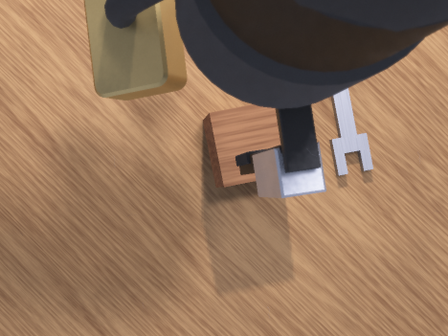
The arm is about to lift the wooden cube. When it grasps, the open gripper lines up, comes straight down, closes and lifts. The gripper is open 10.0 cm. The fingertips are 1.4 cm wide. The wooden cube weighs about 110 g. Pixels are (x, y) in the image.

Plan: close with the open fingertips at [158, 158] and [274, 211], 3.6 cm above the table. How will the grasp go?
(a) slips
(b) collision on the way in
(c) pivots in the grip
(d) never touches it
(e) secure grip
a
